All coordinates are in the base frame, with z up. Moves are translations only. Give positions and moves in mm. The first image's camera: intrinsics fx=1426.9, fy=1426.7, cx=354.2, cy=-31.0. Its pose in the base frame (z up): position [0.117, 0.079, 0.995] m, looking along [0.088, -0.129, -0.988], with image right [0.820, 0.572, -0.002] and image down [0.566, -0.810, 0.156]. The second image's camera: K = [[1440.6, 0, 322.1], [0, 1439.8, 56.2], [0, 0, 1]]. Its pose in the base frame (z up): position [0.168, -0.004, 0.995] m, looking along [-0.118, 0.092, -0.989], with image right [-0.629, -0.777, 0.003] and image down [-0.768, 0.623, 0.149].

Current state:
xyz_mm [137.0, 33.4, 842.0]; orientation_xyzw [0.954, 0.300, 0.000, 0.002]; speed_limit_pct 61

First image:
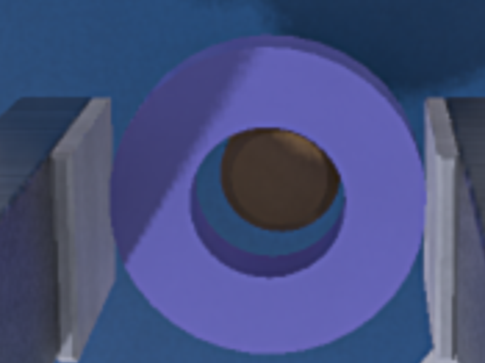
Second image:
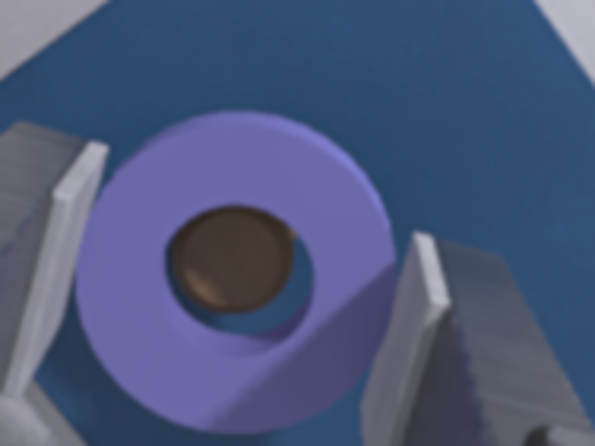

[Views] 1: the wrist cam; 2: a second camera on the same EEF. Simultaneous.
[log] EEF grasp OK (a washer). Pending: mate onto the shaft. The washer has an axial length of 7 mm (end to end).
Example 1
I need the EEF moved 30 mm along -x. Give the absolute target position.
[107.0, 33.4, 842.0]
